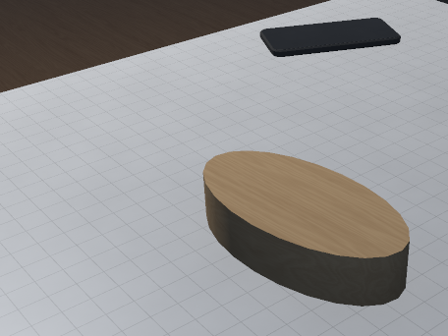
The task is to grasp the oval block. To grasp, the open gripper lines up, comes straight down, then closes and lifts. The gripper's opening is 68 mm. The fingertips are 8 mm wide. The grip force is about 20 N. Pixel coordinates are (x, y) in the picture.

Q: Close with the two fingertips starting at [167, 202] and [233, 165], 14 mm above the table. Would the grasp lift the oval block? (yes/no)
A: no
